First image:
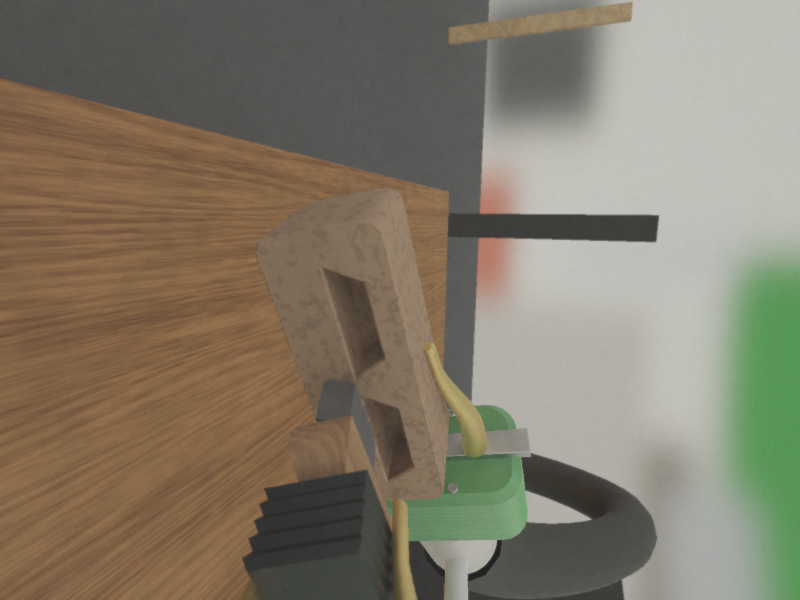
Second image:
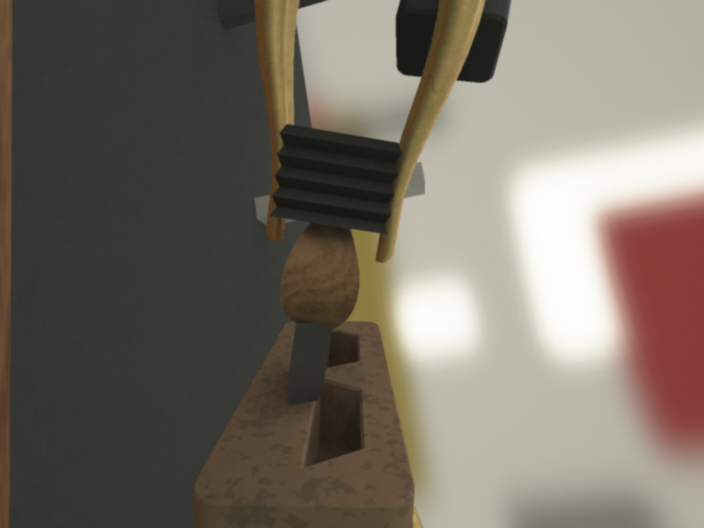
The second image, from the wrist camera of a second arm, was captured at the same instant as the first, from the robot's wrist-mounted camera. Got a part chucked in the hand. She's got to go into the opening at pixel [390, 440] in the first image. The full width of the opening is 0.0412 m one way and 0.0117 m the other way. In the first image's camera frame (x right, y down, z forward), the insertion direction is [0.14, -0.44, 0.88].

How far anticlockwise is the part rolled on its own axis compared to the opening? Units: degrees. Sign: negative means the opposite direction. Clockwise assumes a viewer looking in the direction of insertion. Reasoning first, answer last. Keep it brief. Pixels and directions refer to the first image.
Across its tip, its midline runs from (344, 410) to (363, 406)
Matched to the opening, that would run from (344, 410) to (364, 407)
So it's rolled about 2° anticlockwise
Answer: 2

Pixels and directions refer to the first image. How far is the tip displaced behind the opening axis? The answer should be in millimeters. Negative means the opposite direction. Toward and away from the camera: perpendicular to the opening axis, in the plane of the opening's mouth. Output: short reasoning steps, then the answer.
The first image: tip at (354, 408), opening at (390, 440)
The second image: tip at (307, 380), opening at (336, 413)
Let g be the gap along the axis, d the offset away from the first image's camera, and s the offset to the right in the first image
s ≈ -15.6 mm
In the first image it looks -7.7 mm out along the axis: 0.7 g + 0.71 d + 0.04 s = -7.7
In the second image it looks 9.1 mm out along the axis: 0.88 g - 0.42 d - 0.22 s = 9.1
Solving: g = 1.1 mm, d = -11.1 mm
Answer: -11.1

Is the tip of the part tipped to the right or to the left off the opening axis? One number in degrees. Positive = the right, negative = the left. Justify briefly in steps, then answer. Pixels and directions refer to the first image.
Tip at (354, 408)
50 mm back along its center line: (338, 539)
If it were straight, that would be at (309, 535)
The difference has a component of 28.5 px to the right
At about 3.87 px/mm, that's 28.5 / 3.87 = 7.4 mm
Its back end leans asin(7.4 / 50) = 9° that way, so its tip points to the left
Answer: -9
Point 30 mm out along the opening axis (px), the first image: (374, 510)
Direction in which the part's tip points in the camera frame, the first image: [0.00, -0.46, 0.89]
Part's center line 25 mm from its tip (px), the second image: (319, 298)
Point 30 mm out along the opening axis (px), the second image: (337, 296)
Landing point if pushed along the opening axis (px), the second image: (307, 383)
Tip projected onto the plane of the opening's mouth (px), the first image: (355, 406)

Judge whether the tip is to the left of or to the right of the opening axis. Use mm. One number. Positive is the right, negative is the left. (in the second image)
-7.9

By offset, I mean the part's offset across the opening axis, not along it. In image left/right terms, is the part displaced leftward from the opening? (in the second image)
Yes
